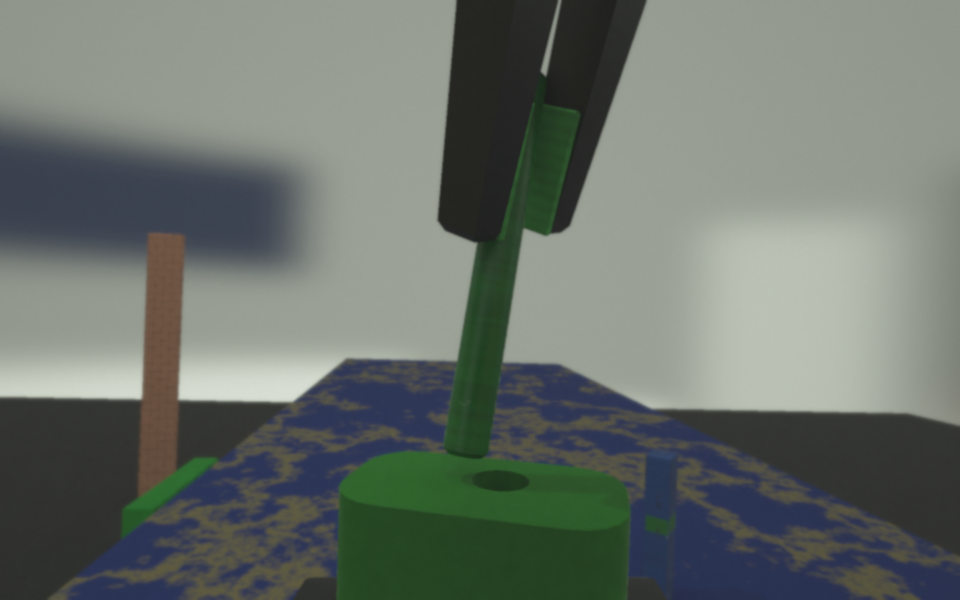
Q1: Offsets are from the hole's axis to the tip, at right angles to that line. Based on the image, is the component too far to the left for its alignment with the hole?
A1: Yes
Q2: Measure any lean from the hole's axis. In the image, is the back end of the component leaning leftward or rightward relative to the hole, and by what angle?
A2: Rightward, 7.4°
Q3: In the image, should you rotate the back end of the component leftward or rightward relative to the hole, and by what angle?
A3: Leftward, 7.4°
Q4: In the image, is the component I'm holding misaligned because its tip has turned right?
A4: No
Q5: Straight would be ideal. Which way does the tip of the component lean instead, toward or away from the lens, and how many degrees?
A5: Toward the lens, 8.7°
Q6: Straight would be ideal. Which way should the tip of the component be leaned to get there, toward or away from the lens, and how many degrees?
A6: Away from the lens, 8.7°
